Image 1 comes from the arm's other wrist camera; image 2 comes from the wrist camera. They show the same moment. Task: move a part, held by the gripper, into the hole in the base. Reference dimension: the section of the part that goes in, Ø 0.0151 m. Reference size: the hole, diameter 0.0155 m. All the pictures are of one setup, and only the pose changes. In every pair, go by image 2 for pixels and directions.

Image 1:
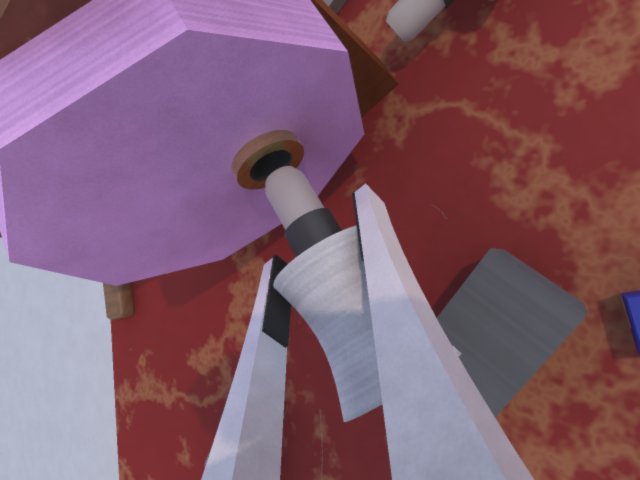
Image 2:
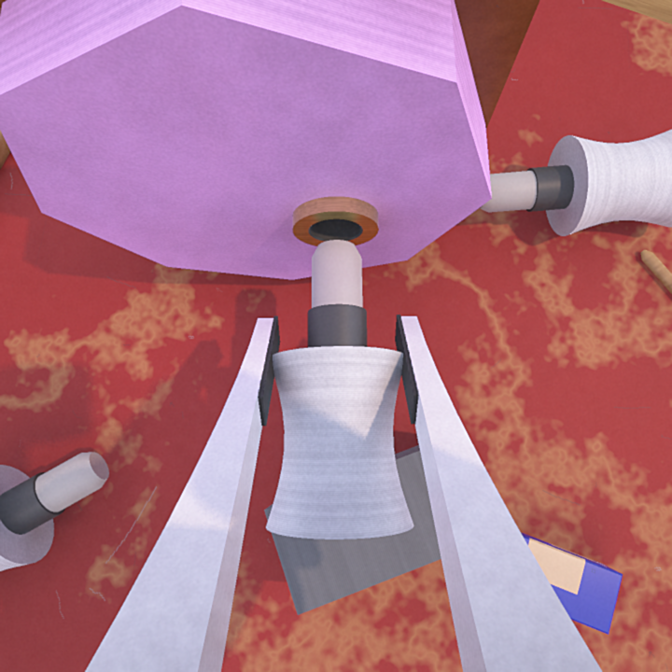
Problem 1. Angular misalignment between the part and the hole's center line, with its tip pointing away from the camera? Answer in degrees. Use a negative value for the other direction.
0

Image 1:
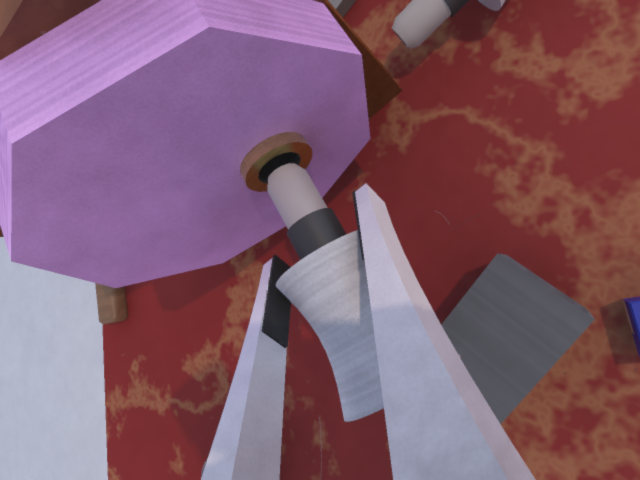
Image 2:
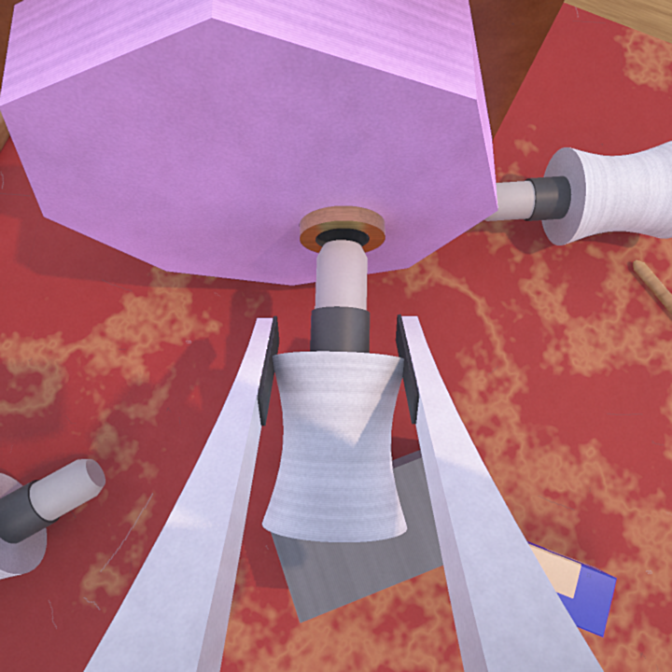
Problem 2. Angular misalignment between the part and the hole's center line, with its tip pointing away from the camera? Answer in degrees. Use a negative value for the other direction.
-3

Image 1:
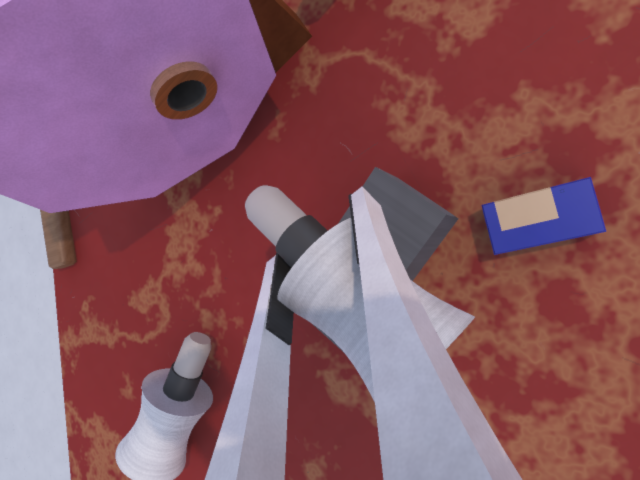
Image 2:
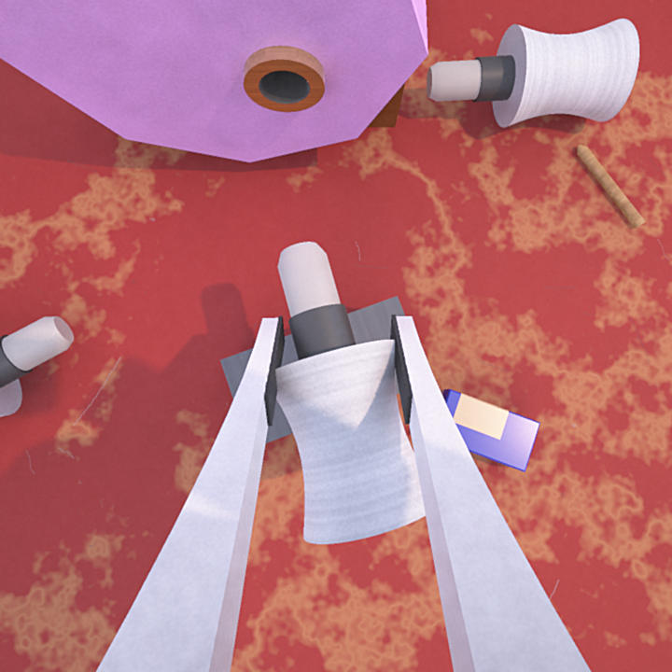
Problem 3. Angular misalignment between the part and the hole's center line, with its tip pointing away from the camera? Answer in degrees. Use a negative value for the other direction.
+2

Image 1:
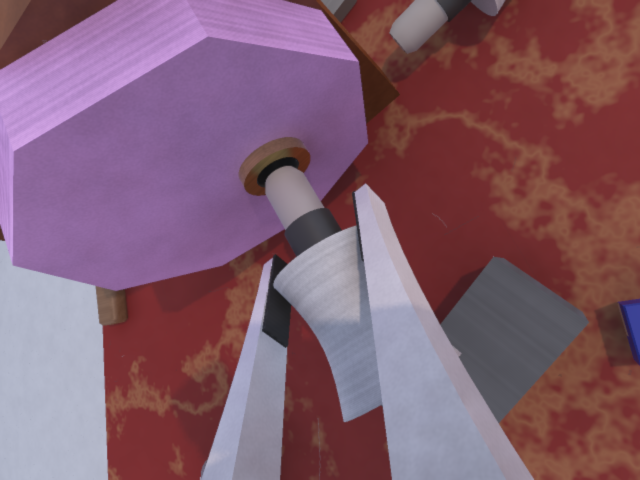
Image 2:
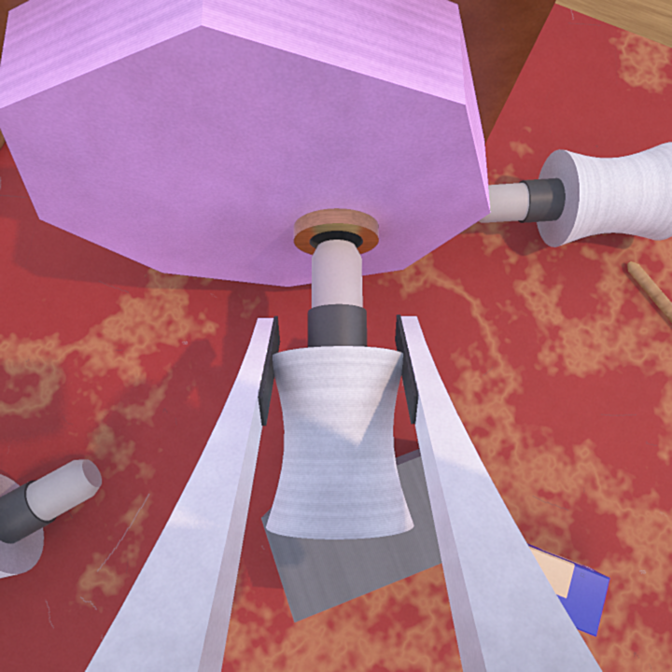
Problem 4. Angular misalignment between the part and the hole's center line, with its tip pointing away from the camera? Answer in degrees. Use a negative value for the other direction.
0

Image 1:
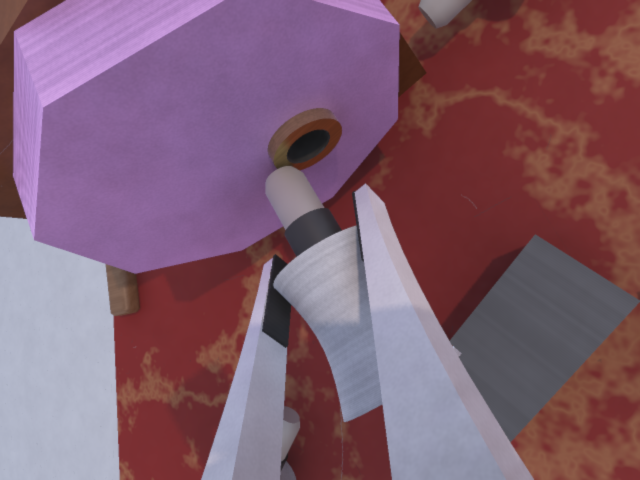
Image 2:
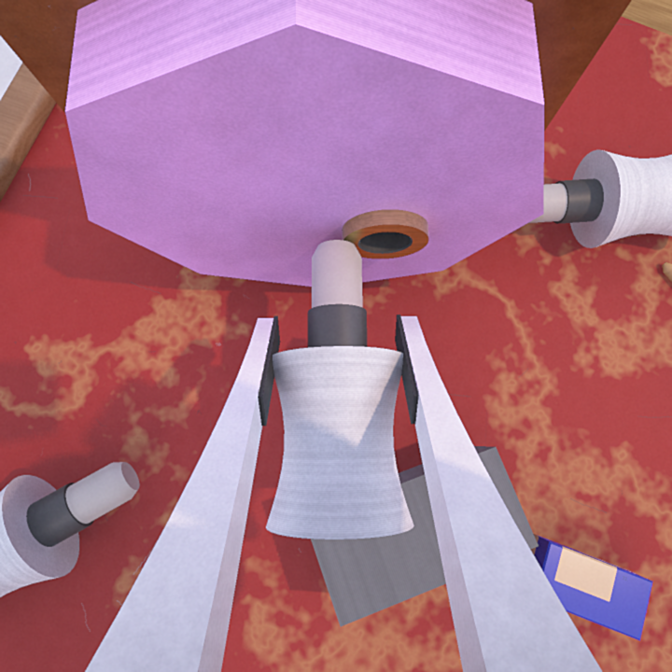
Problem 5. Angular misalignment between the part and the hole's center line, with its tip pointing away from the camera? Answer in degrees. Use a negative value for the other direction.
0

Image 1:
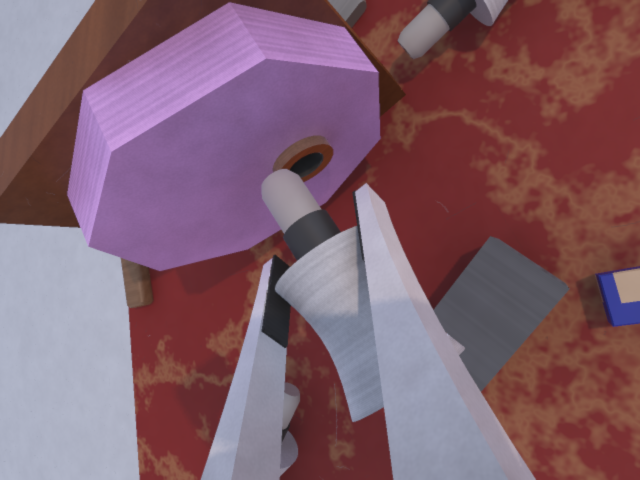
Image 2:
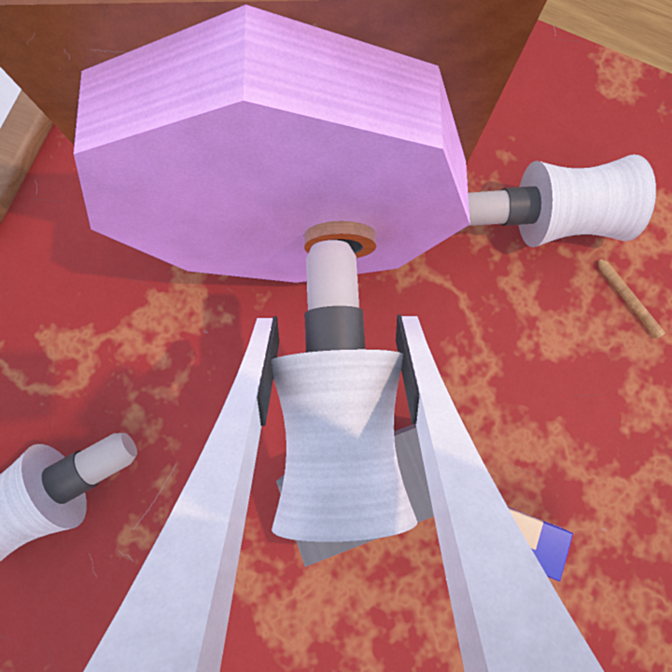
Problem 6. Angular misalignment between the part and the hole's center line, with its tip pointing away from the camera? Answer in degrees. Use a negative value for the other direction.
0
